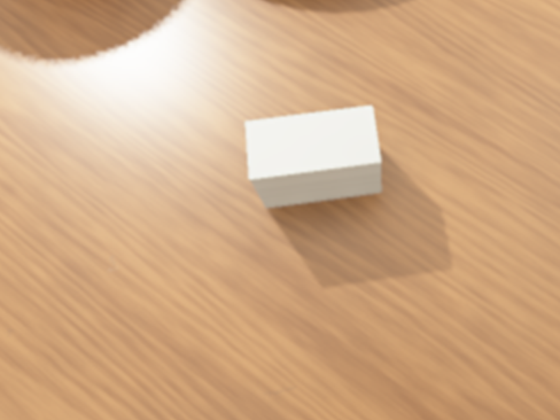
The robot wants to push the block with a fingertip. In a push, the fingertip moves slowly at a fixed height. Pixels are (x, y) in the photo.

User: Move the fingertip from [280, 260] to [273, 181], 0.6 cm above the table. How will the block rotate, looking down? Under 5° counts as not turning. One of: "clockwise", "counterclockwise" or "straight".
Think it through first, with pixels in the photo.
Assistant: In the photo, it goes mostly up.
The center of mass is at [316, 158]. Projected to the push's height, it's at [319, 168].
The push's line passes left of the center of mass.
Pushing up, left of the center of mass, turns it clockwise.
Answer: clockwise
